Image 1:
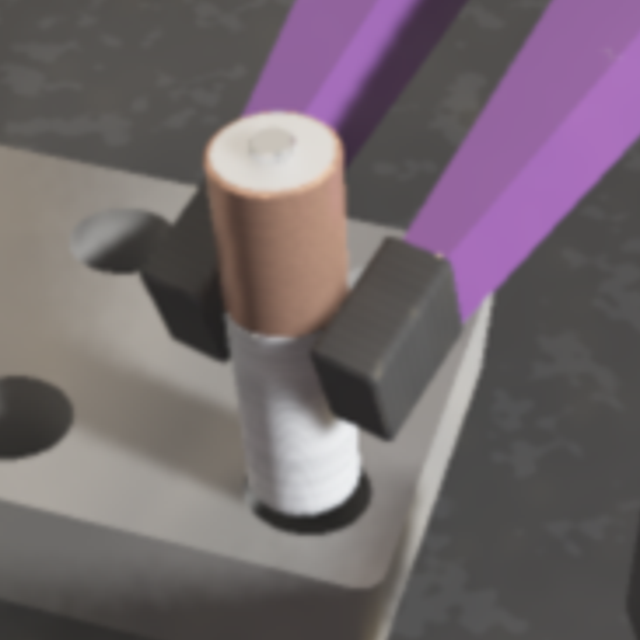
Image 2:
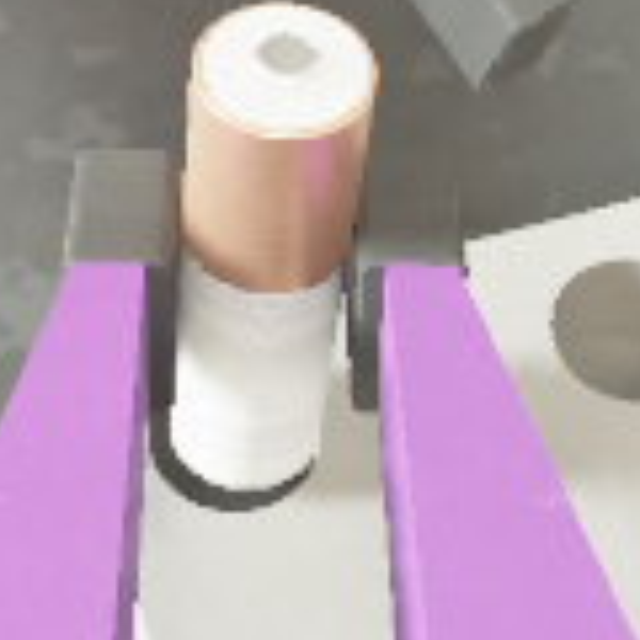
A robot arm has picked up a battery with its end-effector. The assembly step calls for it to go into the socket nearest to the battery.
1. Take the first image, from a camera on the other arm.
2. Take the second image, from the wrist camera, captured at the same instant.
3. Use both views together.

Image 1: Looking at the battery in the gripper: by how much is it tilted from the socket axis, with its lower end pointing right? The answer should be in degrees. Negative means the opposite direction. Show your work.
Lower end at [303, 474]
50 mm back along its center line: [272, 150]
If it were straight, that would be at [321, 136]
The difference has a component of 47.6 px left
At about 9.64 px/mm, that's 47.6 / 9.64 = 4.9 mm
Its tail end leans asin(4.9 / 50) = 6° that way, so its lower end points right
Answer: +6

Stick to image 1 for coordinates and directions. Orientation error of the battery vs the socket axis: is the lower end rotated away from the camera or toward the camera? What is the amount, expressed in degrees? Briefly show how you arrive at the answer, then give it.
Lower end at [303, 474]
50 mm back along its center line: [272, 150]
If it were straight, that would be at [321, 136]
The difference has a component of 14.6 px toward the camera
At about 5.44 px/mm, that's 14.6 / 5.44 = 2.7 mm
Its tail end leans asin(2.7 / 50) = 3° that way, so its lower end points away from the camera
Answer: away, 3°
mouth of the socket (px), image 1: [307, 488]
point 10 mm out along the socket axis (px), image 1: [311, 433]
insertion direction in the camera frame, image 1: [-0.04, 0.65, 0.76]
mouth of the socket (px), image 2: [234, 434]
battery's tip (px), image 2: [245, 427]
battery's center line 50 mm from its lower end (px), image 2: [285, 65]
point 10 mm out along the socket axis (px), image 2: [234, 383]
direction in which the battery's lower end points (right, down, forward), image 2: [-0.08, 0.61, 0.79]
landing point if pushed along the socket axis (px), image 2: [245, 436]
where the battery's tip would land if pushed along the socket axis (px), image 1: [302, 484]

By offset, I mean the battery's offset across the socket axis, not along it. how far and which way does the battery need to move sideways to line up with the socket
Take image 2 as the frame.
1.0 mm left

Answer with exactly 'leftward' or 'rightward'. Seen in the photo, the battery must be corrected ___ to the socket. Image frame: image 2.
leftward

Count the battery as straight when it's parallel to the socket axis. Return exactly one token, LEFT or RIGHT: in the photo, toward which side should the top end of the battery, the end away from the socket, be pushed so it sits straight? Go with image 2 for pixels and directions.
LEFT
